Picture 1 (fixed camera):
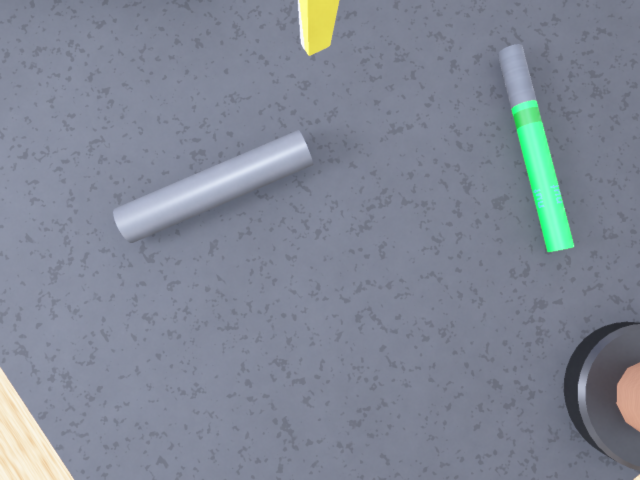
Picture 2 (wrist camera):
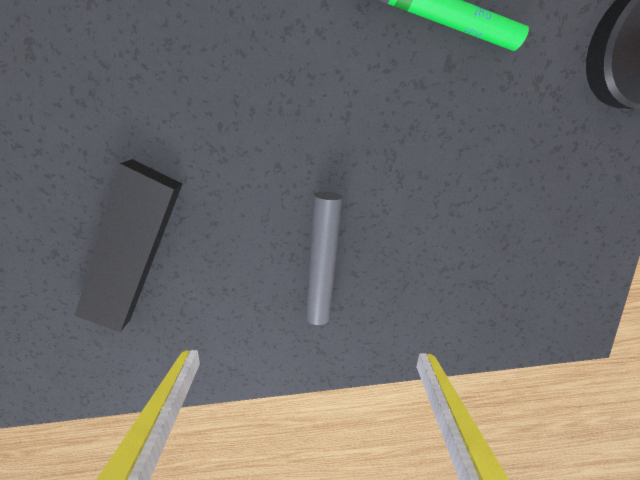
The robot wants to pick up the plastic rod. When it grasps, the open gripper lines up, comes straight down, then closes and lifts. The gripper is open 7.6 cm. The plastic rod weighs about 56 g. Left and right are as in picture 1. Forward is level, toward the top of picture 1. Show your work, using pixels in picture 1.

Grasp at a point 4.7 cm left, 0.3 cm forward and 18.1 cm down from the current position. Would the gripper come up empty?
Open fingertips: (195, 78) and (243, 178)
Their height above the table: 1.3 cm
Way in: a finger hits the plastic rod at (245, 173).
Answer: Yes.
